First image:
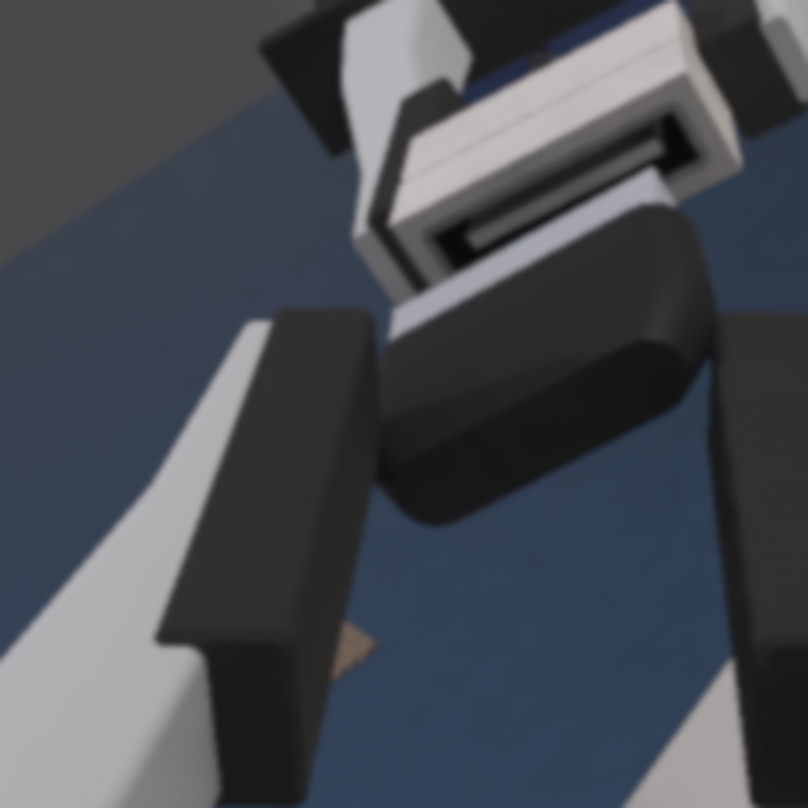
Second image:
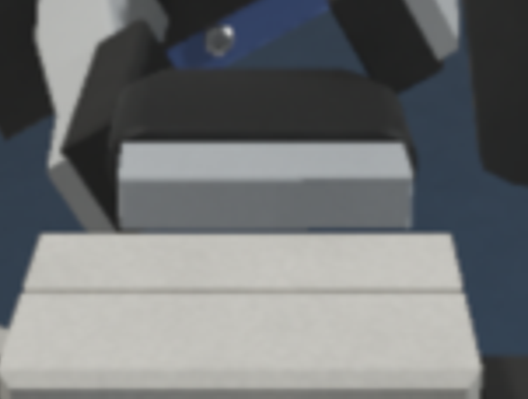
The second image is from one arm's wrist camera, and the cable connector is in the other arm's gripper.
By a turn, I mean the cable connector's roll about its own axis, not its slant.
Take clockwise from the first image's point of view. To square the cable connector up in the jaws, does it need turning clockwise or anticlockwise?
clockwise
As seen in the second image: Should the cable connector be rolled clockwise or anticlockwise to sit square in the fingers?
anticlockwise
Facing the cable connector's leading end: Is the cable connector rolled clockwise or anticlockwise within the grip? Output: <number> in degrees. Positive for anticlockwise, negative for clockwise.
-31
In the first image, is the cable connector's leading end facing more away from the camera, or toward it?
away
